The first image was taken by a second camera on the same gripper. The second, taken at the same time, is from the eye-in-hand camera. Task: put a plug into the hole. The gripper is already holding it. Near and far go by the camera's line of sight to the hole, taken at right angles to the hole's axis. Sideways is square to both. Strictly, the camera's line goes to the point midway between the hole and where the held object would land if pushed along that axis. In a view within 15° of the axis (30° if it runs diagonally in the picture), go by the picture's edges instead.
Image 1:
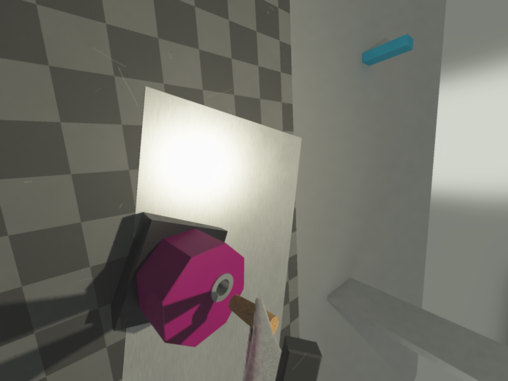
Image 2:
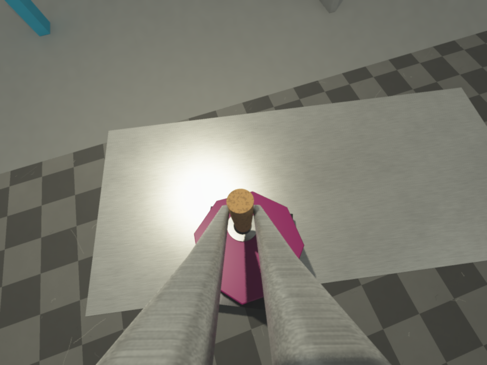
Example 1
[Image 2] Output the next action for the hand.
Swing the plug's rear end 2 degrees right, pivoting on its tip. Move the plug 0.7 cm away from the camera. Then guide it straight in.

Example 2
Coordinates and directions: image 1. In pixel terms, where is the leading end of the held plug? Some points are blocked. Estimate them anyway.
(234, 302)

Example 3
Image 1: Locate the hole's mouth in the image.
(222, 287)

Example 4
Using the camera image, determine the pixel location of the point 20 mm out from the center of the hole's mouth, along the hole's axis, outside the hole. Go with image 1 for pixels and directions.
(237, 297)

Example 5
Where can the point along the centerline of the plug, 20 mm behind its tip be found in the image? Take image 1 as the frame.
(251, 313)

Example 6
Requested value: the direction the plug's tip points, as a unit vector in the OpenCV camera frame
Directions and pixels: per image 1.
[-0.75, -0.11, 0.65]

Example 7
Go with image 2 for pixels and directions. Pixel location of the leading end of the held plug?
(243, 224)

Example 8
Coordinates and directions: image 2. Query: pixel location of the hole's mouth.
(242, 225)

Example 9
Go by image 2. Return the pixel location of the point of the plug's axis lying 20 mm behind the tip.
(241, 214)

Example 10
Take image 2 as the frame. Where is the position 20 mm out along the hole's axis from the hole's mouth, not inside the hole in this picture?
(242, 217)

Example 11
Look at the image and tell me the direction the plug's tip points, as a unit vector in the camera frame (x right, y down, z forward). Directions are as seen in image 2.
[0.04, 0.52, 0.85]

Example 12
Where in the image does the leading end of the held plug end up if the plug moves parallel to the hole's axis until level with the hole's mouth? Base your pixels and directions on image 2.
(243, 233)

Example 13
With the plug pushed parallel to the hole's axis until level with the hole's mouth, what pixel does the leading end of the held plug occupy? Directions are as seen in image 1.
(217, 289)
